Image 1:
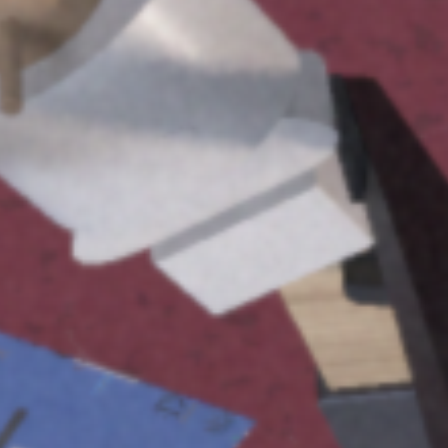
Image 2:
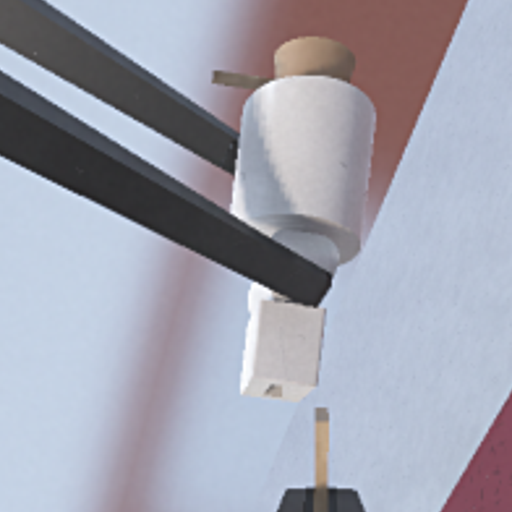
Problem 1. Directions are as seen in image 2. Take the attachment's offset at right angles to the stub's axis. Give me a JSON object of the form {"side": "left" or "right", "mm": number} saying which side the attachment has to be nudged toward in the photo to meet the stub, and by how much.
{"side": "right", "mm": 7.5}
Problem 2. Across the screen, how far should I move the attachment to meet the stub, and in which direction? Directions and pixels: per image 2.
7.5 mm to the right
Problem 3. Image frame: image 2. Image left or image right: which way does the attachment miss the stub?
Image left
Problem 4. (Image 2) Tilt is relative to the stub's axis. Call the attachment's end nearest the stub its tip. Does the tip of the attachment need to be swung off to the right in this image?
Yes.
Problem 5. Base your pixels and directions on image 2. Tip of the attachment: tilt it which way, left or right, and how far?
7° to the right
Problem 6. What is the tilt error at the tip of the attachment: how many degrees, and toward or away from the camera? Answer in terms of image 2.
18° toward the camera
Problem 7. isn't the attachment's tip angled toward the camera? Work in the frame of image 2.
yes
